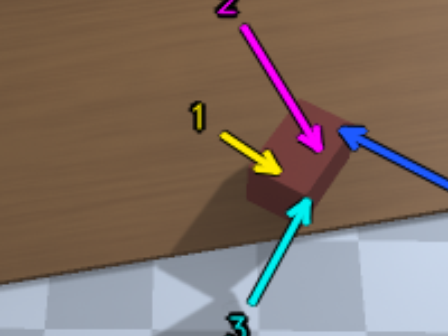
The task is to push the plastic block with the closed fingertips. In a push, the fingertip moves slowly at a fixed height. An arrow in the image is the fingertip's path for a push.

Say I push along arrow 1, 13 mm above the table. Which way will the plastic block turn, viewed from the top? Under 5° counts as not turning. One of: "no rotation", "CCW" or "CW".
CCW

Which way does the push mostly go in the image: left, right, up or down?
right

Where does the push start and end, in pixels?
From (223, 135) to (276, 170)
